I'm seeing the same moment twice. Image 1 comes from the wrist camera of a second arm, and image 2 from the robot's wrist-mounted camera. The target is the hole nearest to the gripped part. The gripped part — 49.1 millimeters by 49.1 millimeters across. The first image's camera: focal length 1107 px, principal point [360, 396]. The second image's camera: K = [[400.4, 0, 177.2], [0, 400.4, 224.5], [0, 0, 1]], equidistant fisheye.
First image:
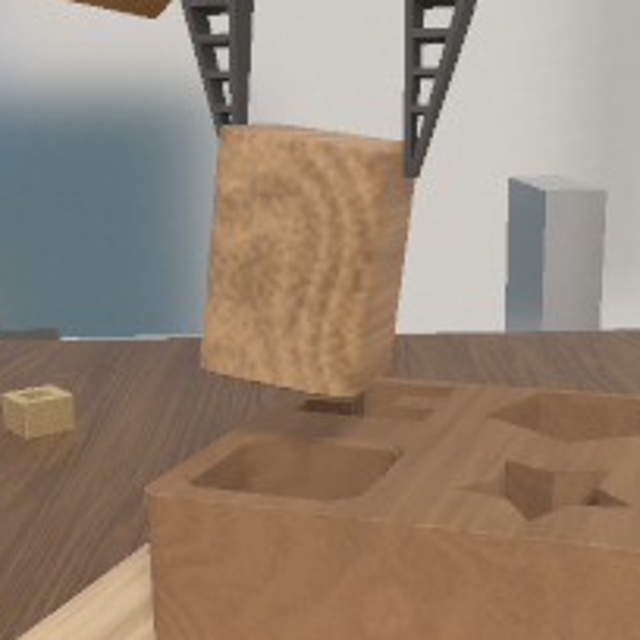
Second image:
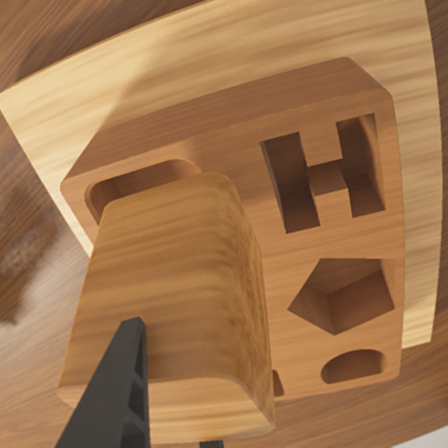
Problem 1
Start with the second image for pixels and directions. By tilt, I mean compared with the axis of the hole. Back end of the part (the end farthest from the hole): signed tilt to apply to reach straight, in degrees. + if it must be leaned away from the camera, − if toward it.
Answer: -6.4°
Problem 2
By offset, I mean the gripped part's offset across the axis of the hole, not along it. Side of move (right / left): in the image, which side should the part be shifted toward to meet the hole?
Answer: Left
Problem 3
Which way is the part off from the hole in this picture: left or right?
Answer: right
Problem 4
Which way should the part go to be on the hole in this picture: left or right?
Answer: left
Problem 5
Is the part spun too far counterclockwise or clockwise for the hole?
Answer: Counterclockwise
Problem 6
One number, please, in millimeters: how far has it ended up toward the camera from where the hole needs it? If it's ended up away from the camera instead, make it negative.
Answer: +15.8 mm
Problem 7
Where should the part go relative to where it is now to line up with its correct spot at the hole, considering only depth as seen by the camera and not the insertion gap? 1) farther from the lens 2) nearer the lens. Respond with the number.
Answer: 1
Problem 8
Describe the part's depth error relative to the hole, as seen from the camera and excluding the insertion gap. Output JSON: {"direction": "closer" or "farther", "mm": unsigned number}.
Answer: {"direction": "closer", "mm": 15.8}
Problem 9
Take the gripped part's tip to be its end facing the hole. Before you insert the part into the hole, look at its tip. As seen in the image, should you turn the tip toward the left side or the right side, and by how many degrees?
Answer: The right side, 4.5 degrees
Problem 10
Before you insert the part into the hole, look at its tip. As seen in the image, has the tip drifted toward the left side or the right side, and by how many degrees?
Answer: The left side, 4.5 degrees
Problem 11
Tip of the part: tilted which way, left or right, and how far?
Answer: 4.5° to the left
